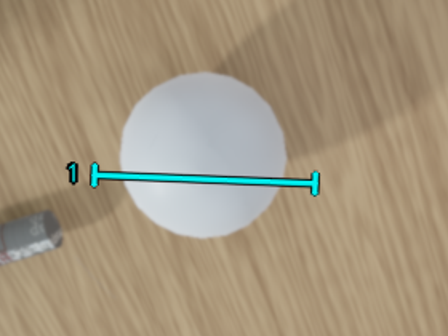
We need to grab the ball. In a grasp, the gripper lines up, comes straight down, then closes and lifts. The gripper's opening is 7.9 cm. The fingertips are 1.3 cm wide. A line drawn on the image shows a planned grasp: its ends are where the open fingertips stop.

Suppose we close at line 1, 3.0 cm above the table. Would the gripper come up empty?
No
